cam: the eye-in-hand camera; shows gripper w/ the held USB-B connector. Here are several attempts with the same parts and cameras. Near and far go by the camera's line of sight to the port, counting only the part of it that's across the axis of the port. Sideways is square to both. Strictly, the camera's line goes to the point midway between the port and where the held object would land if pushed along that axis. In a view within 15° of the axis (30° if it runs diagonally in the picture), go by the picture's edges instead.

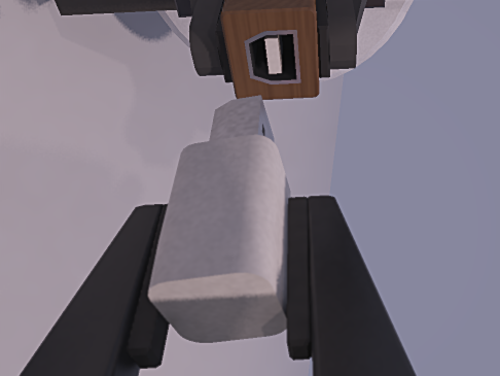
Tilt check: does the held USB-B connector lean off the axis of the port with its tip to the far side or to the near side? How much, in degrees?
near side, 2.6°
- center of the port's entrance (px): (273, 58)
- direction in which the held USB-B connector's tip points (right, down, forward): [-0.04, -0.75, 0.66]
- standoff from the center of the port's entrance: 17.0 mm

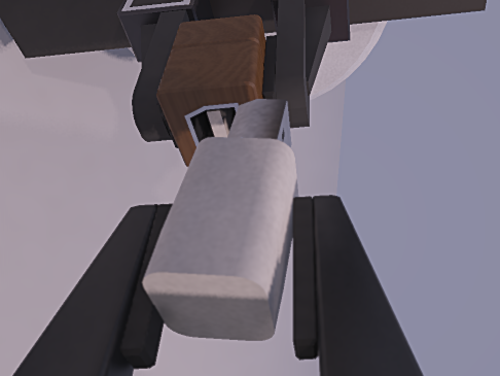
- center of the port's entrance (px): (217, 130)
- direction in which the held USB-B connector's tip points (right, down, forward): [0.08, -0.75, 0.66]
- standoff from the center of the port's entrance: 5.5 mm

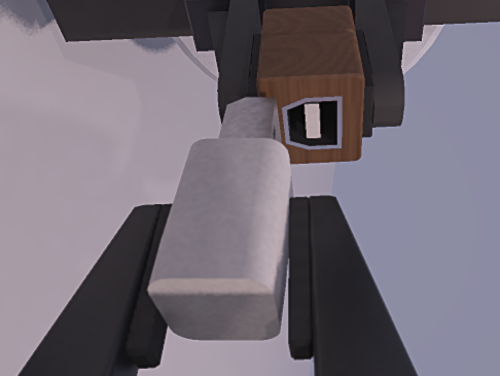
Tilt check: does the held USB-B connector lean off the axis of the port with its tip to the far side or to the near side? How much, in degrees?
near side, 1.4°
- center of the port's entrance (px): (312, 124)
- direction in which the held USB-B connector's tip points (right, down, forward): [0.02, -0.76, 0.65]
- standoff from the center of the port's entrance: 1.0 mm

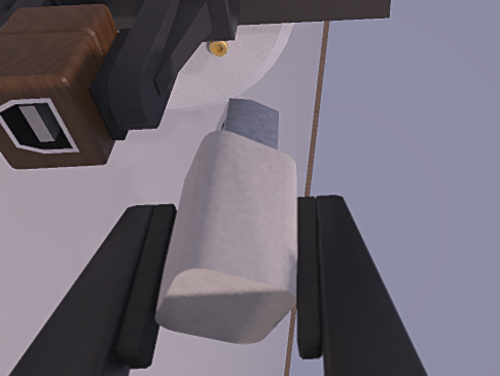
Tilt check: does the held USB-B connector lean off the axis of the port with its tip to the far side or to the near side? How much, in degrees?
0.0°
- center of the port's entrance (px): (35, 127)
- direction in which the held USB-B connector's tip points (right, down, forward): [-0.05, -0.75, 0.66]
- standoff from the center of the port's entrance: 0.2 mm

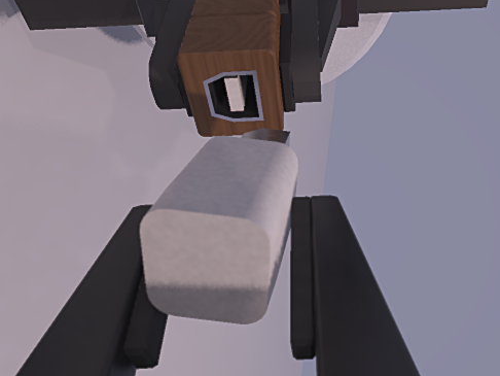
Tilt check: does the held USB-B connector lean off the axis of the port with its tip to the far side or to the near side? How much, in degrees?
far side, 17.7°
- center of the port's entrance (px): (233, 97)
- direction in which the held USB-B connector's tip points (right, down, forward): [0.07, -0.49, 0.87]
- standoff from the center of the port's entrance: 11.3 mm

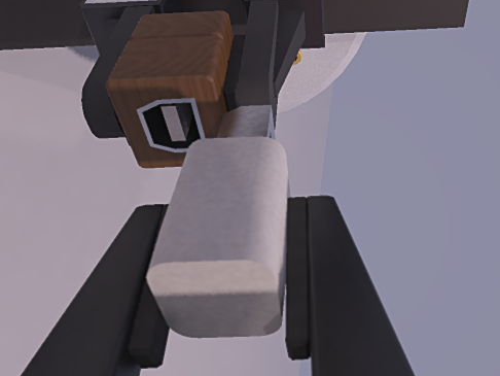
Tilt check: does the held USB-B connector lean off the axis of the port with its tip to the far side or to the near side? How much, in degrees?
far side, 2.4°
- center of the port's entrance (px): (172, 127)
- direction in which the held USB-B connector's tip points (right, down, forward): [-0.02, -0.69, 0.72]
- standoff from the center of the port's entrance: 1.4 mm

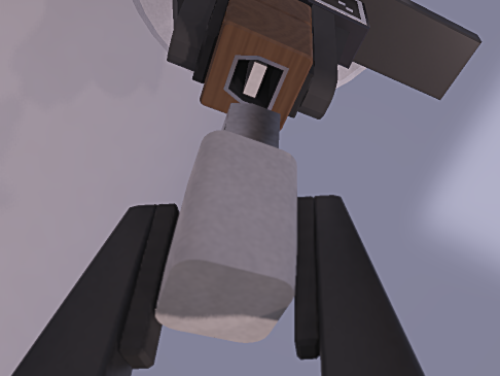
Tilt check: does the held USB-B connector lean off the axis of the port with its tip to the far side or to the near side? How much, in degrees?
0.0°
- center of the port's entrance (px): (254, 82)
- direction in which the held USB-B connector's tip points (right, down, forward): [-0.04, -0.71, 0.70]
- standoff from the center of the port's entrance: 13.6 mm

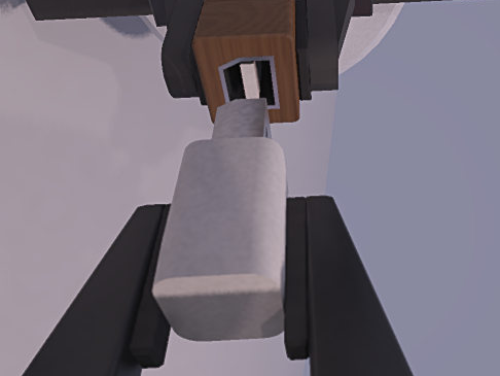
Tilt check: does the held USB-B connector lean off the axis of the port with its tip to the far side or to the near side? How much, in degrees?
0.0°
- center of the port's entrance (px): (249, 84)
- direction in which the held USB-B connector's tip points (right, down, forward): [-0.05, -0.75, 0.66]
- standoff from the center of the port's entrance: 10.1 mm
